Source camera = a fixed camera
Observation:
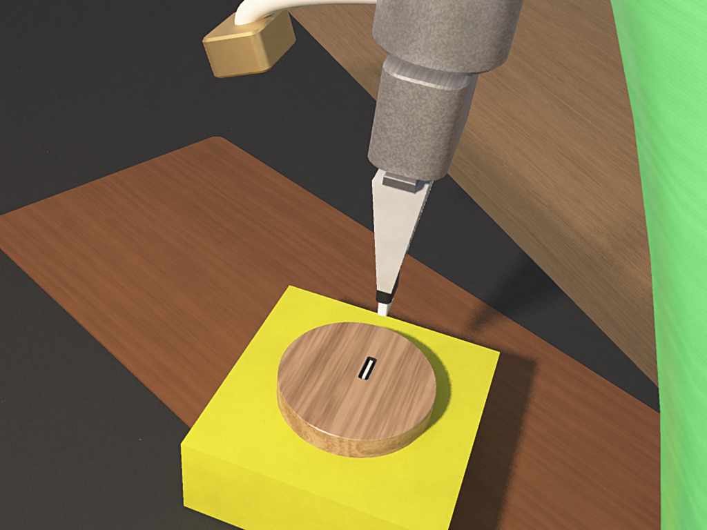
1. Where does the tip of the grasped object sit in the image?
(385, 307)

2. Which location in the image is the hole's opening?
(367, 368)

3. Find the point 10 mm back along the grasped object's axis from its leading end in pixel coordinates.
(386, 295)

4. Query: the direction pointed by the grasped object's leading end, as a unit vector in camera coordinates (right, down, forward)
[-0.07, 0.83, 0.55]

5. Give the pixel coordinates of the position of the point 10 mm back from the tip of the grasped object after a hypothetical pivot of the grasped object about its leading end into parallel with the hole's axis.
(387, 296)

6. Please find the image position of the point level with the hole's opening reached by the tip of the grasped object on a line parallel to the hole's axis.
(379, 340)

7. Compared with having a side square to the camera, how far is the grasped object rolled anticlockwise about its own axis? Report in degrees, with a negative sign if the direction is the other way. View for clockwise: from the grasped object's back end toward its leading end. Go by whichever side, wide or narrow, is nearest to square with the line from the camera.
-10

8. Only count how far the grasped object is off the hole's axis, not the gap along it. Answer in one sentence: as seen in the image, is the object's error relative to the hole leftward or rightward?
Its error is rightward.

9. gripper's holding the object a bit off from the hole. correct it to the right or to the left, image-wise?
to the left

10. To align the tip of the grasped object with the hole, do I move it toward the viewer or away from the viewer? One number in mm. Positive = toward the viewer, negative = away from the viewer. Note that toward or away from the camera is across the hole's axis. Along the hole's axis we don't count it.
29

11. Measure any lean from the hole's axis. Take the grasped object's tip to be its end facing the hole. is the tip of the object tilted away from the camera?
no

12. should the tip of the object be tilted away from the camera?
yes

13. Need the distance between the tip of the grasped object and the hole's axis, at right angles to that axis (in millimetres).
30
